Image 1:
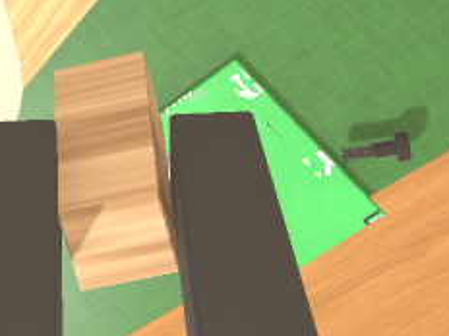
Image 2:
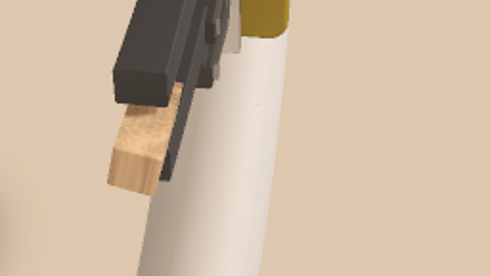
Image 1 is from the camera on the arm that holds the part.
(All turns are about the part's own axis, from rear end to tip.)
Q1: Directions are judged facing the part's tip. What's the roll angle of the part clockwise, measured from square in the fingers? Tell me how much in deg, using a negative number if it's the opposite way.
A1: 12

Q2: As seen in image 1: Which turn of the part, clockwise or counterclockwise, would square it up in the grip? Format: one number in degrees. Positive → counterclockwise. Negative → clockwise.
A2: -12

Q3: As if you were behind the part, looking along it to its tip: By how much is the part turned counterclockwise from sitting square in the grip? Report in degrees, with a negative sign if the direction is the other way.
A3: 12
